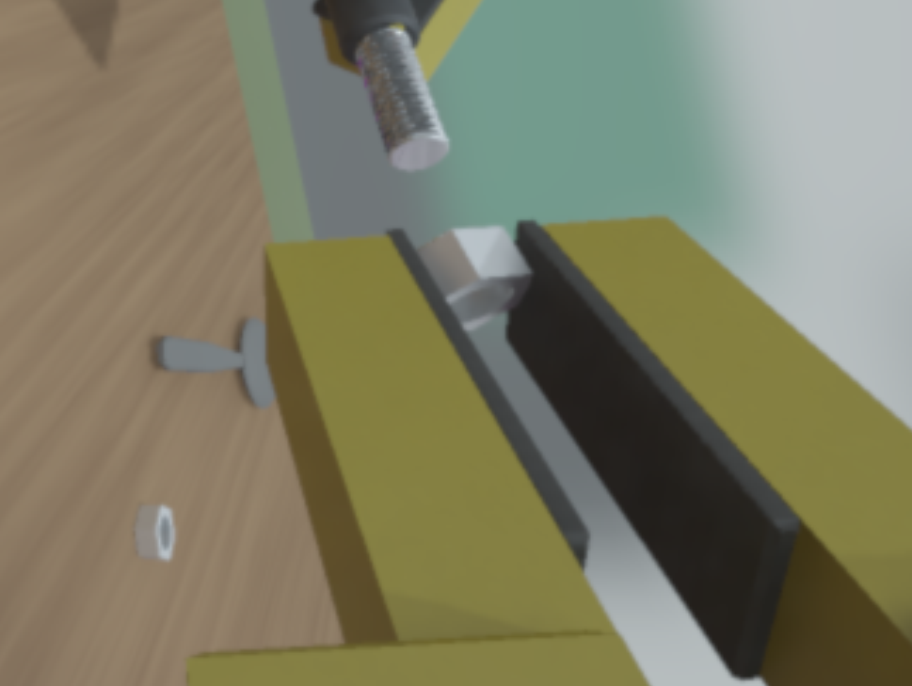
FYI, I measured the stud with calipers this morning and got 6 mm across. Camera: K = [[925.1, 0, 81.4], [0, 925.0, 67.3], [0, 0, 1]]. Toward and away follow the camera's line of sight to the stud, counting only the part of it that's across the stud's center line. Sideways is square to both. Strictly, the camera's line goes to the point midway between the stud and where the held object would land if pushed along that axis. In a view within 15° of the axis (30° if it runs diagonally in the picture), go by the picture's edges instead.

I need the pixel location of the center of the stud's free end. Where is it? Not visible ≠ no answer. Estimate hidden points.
(419, 154)
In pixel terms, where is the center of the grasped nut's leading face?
(448, 255)
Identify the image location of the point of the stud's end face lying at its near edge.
(413, 138)
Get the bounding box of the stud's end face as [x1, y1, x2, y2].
[389, 136, 449, 171]
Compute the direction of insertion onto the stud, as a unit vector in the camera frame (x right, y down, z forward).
[-0.04, -0.75, 0.66]
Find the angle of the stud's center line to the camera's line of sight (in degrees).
57°
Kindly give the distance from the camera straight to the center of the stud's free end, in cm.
9.7 cm
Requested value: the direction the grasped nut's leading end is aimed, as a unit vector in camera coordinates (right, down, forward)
[-0.22, -0.72, 0.65]
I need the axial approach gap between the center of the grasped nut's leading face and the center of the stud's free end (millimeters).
11 mm
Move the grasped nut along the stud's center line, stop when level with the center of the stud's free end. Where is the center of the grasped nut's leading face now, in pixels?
(416, 161)
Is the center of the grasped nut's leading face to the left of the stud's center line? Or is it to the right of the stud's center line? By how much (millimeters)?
0 mm
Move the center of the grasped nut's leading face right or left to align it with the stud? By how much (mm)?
0 mm
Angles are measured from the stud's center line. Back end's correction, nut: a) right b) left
b
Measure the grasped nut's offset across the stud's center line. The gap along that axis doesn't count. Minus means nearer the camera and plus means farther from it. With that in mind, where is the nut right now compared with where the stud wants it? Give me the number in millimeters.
+1 mm
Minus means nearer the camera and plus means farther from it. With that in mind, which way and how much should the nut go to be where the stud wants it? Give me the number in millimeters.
-1 mm
